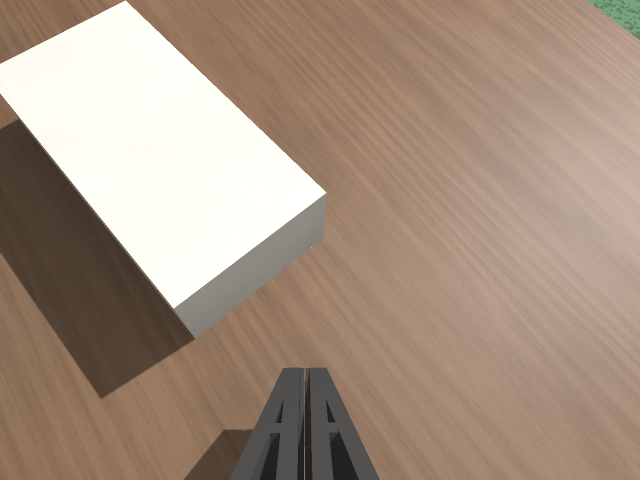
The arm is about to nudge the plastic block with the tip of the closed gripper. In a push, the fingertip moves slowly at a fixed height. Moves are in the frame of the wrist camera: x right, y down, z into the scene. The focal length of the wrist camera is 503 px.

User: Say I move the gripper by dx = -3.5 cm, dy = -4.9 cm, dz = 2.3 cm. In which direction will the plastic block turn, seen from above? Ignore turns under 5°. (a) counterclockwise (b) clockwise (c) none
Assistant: c
